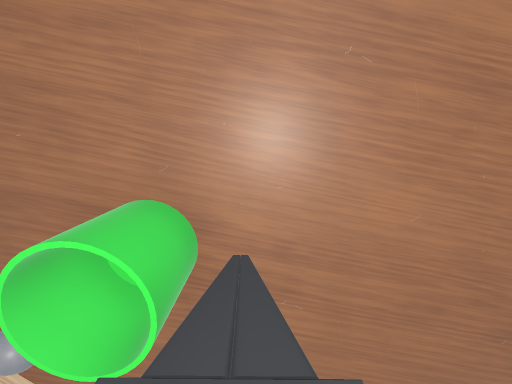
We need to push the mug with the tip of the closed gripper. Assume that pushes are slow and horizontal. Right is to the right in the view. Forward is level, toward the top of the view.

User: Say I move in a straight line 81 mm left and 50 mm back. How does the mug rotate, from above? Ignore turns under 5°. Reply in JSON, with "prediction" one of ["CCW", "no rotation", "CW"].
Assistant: {"prediction": "CW"}
